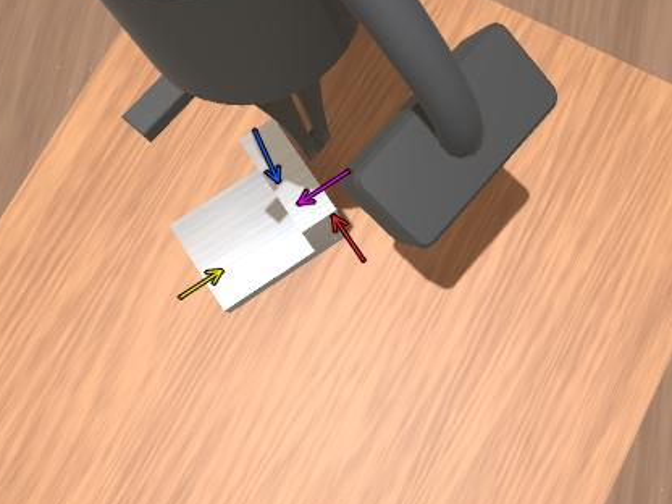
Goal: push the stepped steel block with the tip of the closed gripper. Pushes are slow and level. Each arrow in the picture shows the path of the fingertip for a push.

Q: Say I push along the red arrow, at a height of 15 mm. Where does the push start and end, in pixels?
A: From (363, 260) to (333, 216)

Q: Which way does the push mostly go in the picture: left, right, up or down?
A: up

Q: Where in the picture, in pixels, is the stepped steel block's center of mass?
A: (276, 210)

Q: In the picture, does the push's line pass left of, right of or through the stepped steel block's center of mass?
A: Right of it

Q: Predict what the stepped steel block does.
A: It slides, and turns counterclockwise by about 10° (seen from above).
